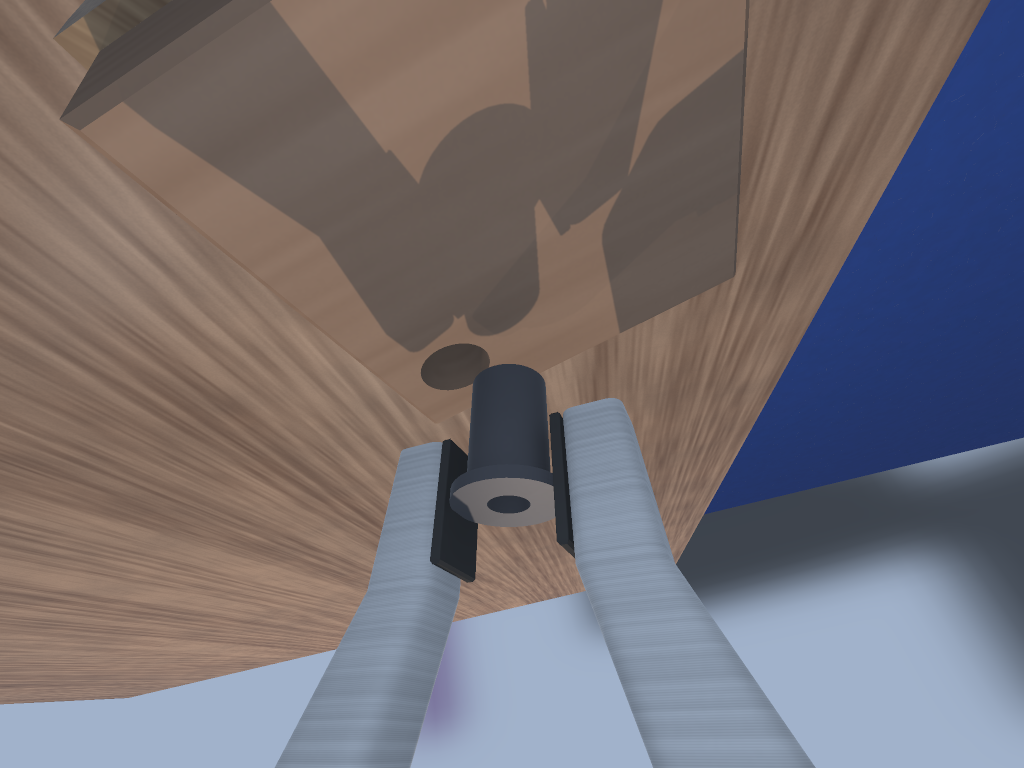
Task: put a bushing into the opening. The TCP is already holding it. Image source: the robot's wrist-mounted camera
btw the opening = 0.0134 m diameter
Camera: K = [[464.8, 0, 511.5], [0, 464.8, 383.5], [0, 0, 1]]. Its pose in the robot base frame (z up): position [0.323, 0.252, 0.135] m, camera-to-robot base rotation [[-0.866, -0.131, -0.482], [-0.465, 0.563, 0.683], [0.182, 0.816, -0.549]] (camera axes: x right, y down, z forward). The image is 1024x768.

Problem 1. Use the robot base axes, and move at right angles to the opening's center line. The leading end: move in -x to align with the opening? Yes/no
No
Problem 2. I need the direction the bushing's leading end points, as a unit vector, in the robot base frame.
[-0.20, -0.02, -0.98]
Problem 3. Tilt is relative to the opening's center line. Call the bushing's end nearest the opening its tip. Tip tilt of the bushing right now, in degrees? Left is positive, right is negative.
-17°
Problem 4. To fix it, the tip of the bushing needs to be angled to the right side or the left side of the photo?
It needs to be angled to the left side.
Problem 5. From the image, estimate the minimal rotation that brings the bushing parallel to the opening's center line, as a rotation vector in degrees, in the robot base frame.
[6, -16, -1]
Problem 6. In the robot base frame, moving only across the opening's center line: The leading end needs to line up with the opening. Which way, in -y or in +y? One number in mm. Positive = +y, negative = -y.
6.5
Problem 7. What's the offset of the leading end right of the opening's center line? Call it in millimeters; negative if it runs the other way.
8.1
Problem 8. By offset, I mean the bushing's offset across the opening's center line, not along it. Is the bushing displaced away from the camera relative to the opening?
No
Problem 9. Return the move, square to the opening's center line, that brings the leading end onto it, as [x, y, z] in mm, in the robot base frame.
[5.2, 6.5, 1.0]
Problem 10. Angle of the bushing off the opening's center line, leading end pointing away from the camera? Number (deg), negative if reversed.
4
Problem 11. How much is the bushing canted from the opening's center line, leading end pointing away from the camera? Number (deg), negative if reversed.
4
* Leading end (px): (509, 387)
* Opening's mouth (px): (456, 368)
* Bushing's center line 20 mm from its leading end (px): (508, 493)
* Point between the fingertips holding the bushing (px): (512, 441)
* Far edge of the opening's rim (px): (463, 387)
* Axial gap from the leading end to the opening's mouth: 9.7 mm
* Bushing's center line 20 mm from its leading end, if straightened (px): (547, 489)
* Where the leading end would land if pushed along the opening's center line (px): (494, 347)
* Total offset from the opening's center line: 8.4 mm
